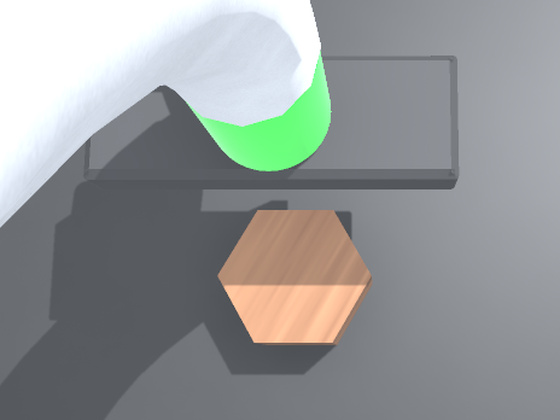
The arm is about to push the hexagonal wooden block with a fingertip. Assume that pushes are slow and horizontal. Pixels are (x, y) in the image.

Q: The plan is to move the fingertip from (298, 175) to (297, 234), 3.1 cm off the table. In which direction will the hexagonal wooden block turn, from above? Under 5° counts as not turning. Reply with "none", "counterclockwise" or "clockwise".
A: none
